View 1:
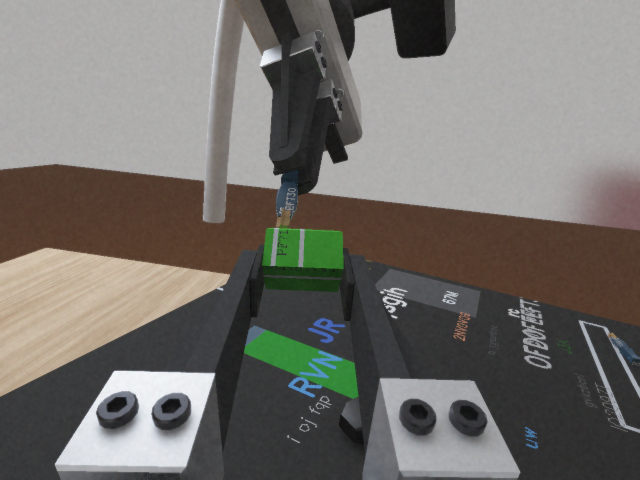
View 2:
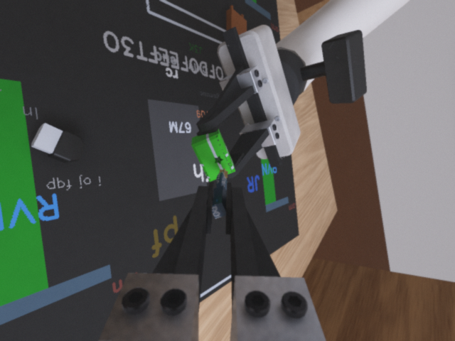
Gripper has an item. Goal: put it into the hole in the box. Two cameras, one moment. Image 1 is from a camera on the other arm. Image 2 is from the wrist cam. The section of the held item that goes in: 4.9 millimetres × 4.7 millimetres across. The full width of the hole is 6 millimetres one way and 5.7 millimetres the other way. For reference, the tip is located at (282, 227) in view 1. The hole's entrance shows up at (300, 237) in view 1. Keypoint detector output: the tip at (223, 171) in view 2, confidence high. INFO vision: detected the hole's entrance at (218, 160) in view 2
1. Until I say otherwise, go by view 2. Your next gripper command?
Swing the item's rear end 8° right, pivoting on its tip. Move the item 1.9 mm left and 6.4 mm toward the camera. Then push it straight in.
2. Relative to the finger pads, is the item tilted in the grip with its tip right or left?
Right
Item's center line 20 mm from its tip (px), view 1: (288, 191)
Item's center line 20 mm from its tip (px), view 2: (221, 187)
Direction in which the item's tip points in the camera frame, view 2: [0.04, -0.43, 0.90]
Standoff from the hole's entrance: 3.5 mm
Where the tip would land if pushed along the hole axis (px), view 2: (223, 169)
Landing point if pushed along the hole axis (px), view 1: (282, 235)
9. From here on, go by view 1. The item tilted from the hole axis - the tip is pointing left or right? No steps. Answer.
Left
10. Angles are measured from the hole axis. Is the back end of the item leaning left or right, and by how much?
Right, 2°
